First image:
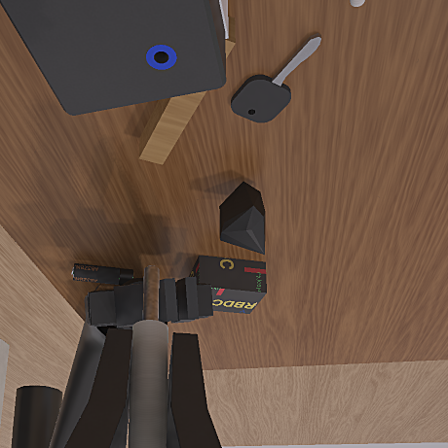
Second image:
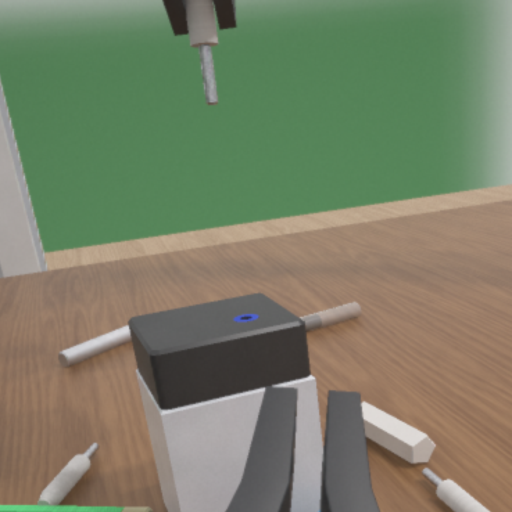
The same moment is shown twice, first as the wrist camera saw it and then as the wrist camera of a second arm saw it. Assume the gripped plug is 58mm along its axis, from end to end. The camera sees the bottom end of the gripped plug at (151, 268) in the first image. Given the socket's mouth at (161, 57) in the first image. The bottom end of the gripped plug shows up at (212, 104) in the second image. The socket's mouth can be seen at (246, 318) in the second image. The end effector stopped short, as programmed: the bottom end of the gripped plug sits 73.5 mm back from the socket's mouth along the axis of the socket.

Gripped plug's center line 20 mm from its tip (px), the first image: (150, 335)
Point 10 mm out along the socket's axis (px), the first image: (160, 83)
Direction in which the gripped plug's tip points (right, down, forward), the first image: [0.01, -0.91, 0.42]
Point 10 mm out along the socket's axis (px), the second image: (242, 291)
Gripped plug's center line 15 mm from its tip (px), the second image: (205, 55)
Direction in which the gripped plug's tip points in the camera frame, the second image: [0.09, 0.94, 0.32]
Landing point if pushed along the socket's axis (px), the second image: (243, 317)
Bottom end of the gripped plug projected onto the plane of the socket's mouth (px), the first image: (157, 52)
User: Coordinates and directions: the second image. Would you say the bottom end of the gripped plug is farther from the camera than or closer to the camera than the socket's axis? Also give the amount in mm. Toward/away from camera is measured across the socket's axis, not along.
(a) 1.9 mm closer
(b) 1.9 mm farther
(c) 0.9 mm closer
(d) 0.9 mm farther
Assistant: b
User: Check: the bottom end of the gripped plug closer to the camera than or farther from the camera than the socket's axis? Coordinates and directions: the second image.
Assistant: Farther
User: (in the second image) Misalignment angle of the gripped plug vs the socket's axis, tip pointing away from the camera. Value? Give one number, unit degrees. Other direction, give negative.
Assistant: -6.2
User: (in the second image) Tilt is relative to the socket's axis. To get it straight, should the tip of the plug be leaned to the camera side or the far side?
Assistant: Lean it 6.2° to the far side.
